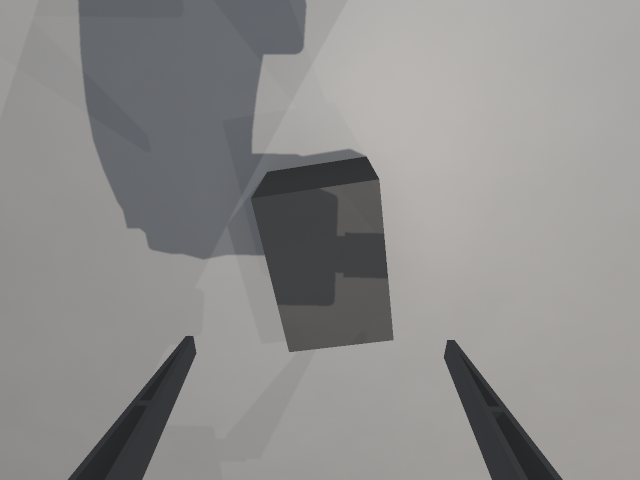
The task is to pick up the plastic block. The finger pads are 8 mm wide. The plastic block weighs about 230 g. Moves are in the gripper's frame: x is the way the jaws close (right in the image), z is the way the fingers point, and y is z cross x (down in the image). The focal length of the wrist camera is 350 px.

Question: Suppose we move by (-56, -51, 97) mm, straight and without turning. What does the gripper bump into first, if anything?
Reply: The plastic block

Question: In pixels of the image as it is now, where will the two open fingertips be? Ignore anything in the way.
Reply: (140, 149) and (303, 151)
